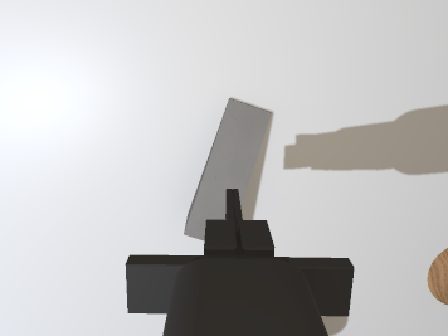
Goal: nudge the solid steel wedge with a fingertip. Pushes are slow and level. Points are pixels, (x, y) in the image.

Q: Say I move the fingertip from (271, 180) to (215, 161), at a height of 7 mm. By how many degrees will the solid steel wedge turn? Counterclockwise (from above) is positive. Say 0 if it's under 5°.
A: 36
